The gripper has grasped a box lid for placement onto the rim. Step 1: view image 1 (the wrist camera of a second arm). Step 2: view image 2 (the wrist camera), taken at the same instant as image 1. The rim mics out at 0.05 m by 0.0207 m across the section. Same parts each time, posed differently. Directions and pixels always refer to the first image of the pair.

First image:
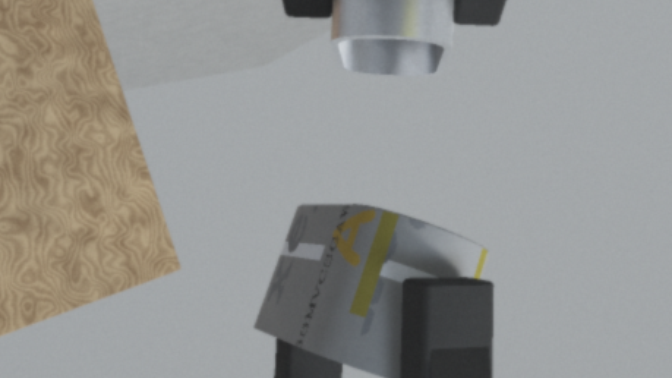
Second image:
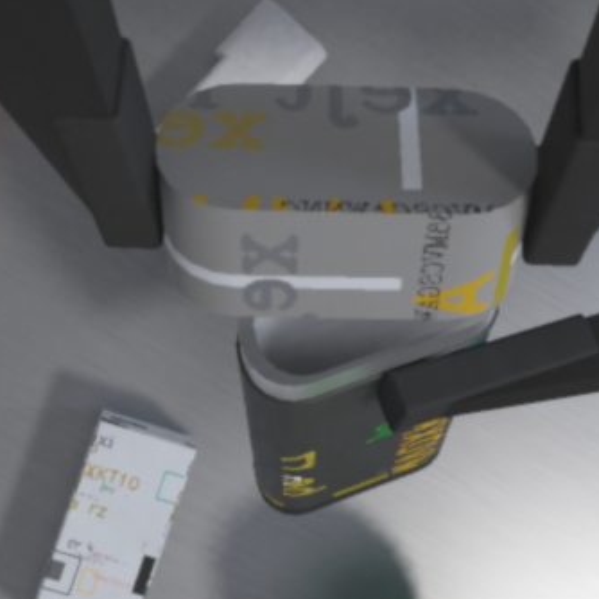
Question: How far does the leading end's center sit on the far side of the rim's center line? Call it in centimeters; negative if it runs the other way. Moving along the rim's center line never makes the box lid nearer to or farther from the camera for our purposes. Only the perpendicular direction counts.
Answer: +0.72
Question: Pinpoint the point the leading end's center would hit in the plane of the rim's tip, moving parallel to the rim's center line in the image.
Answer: (393, 64)
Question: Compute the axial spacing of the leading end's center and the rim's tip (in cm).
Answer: 3.06 cm

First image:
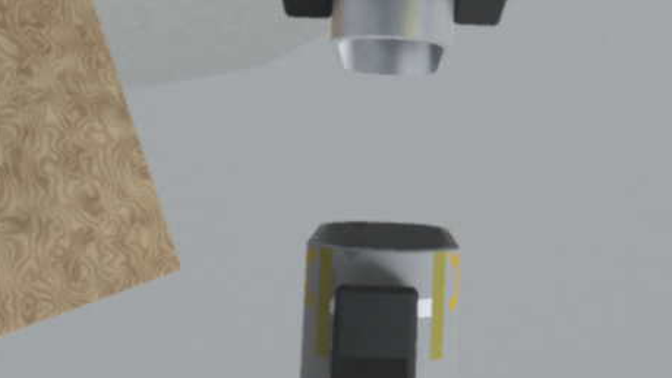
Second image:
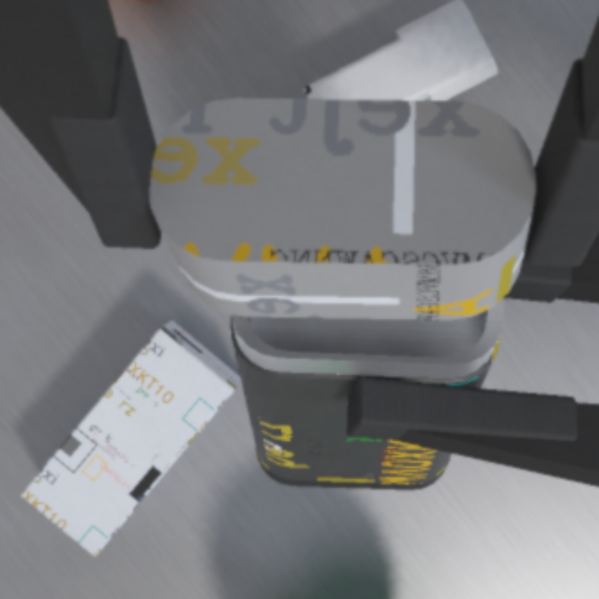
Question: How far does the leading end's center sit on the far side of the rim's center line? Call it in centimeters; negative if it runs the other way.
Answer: +0.39
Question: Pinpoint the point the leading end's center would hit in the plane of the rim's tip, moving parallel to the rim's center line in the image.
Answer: (391, 62)
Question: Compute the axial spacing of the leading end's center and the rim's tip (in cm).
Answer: 3.17 cm

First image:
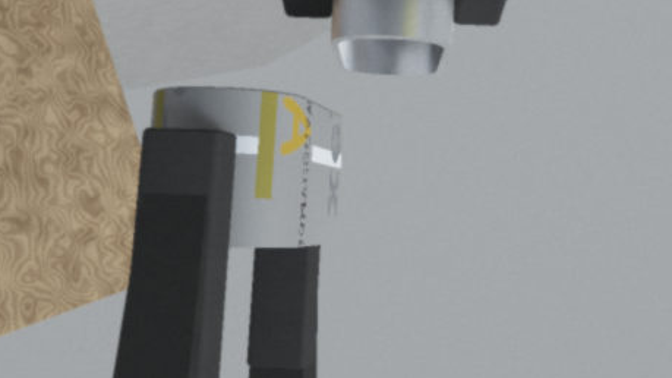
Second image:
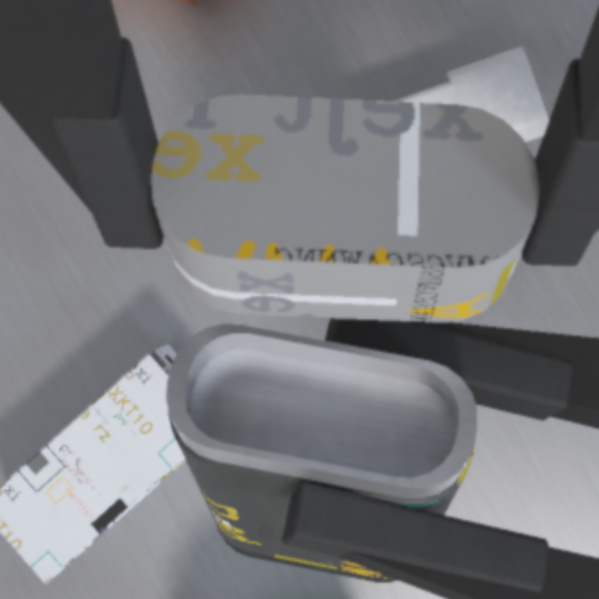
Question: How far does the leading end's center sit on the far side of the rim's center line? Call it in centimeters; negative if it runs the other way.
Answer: +0.30
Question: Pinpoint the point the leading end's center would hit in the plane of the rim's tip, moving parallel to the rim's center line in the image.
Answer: (260, 54)
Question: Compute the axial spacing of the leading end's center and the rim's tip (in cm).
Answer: 0.94 cm

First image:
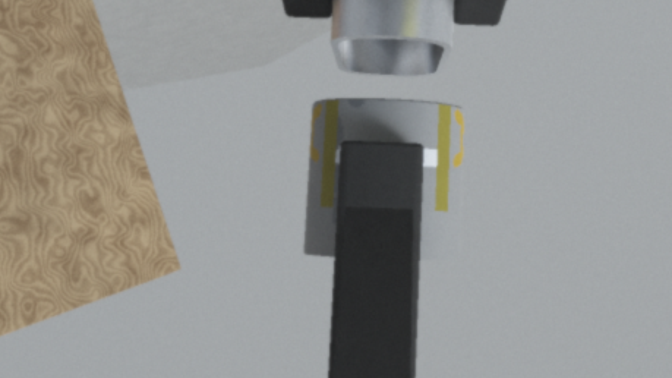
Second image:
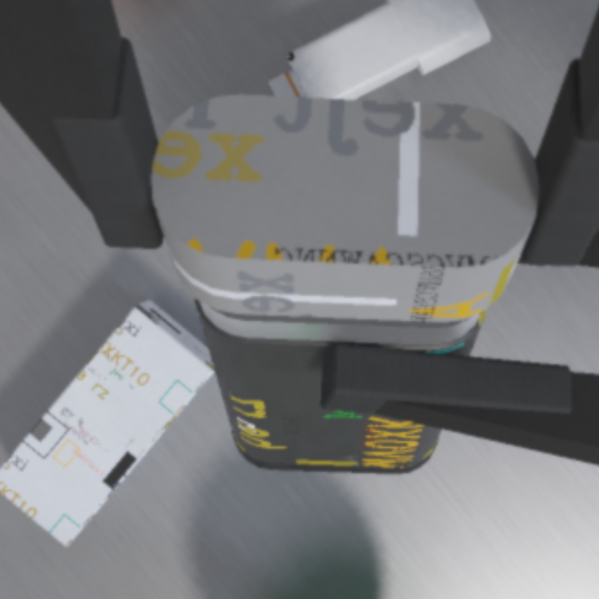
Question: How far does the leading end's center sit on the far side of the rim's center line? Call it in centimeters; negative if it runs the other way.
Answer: 0.00
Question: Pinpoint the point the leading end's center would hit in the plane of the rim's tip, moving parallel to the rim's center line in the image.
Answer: (390, 59)
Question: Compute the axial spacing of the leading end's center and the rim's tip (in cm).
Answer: 1.04 cm

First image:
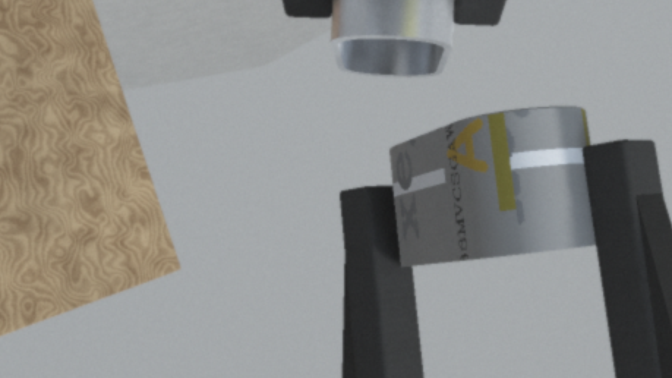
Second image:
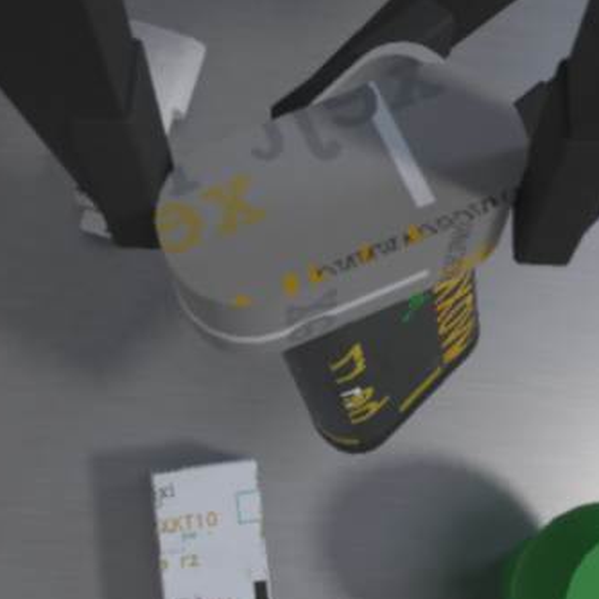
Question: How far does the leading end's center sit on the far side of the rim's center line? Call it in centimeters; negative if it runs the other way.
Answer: +1.72
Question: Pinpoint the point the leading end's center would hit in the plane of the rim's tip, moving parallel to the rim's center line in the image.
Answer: (482, 75)
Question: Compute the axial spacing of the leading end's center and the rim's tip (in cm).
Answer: 1.12 cm

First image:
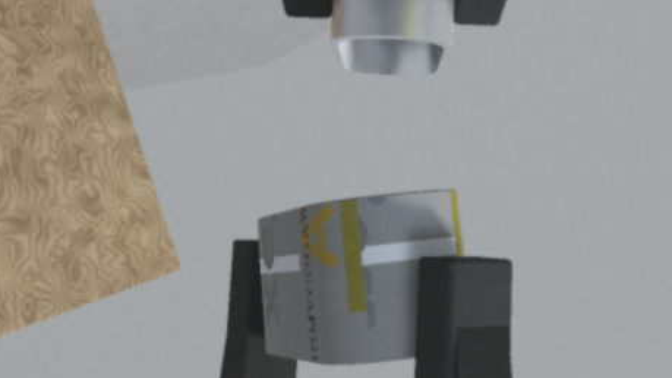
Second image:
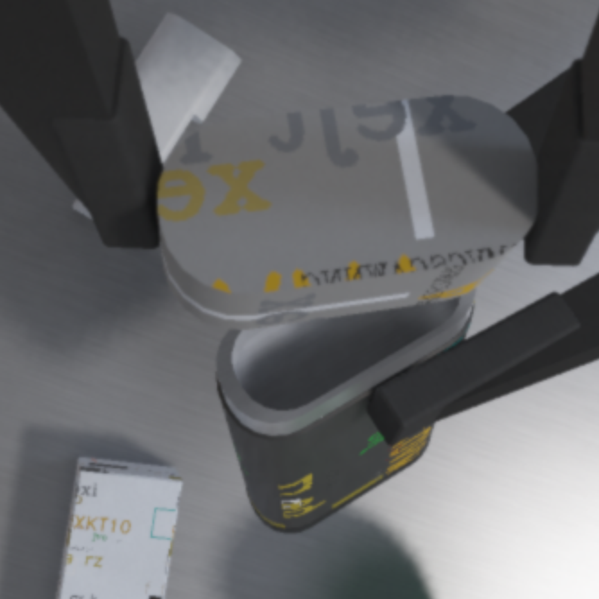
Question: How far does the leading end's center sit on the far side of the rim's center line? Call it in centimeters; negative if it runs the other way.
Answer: -0.04
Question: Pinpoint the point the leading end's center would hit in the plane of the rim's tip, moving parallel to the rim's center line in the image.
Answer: (358, 57)
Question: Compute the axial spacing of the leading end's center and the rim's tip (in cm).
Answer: 2.69 cm
